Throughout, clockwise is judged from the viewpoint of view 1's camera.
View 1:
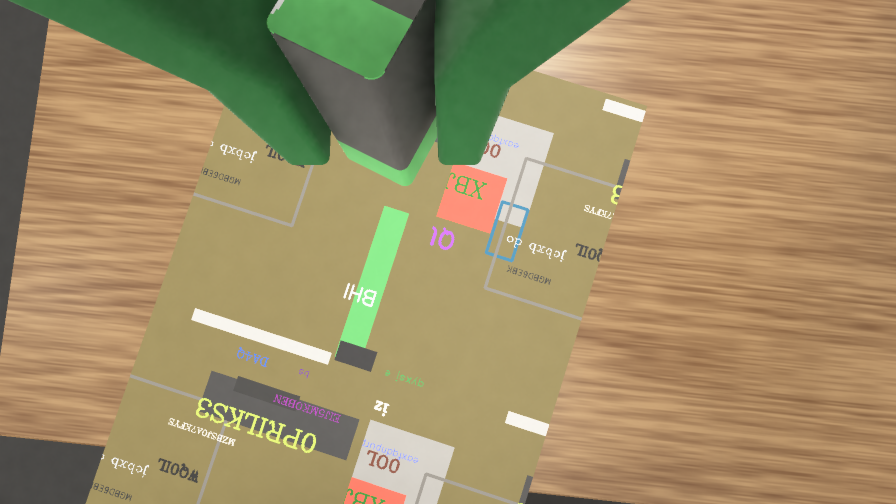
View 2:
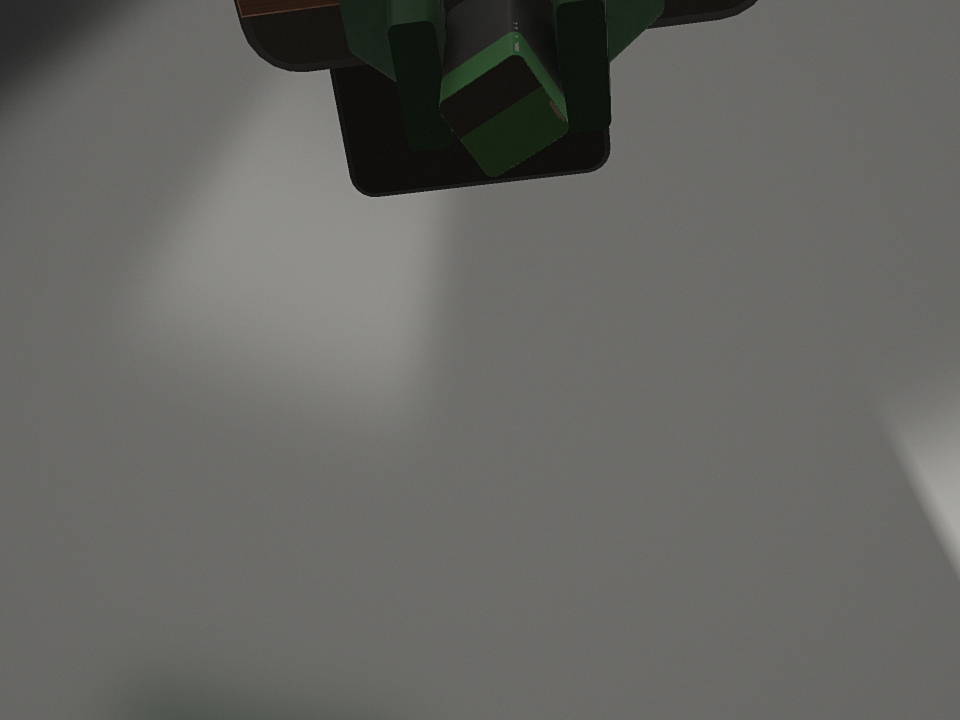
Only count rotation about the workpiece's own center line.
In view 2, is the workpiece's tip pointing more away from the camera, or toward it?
Toward
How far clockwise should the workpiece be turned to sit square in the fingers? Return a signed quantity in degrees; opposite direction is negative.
-27
